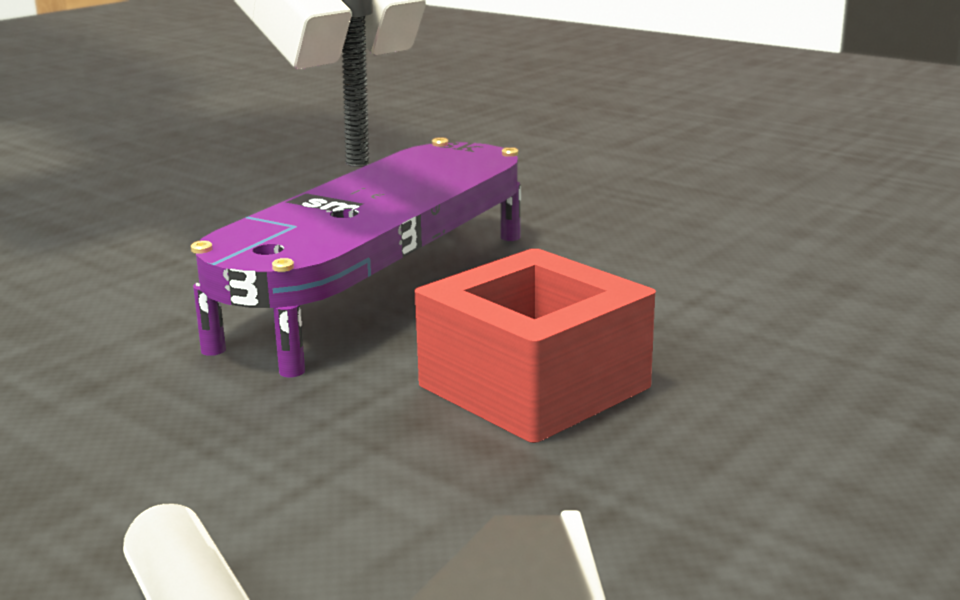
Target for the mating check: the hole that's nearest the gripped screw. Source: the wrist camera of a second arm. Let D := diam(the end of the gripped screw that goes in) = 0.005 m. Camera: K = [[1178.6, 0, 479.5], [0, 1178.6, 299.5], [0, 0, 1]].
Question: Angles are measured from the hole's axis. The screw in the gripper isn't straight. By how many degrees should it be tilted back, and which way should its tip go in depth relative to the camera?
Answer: 5°, tip toward the camera
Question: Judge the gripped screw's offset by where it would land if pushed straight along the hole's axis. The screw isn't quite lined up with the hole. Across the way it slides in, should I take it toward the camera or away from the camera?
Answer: away
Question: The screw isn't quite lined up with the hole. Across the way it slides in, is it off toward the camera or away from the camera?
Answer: toward
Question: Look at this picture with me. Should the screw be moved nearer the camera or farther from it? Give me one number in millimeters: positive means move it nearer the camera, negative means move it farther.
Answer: -4.4 mm
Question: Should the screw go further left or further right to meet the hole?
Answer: left
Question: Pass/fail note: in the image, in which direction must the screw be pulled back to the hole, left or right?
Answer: Left
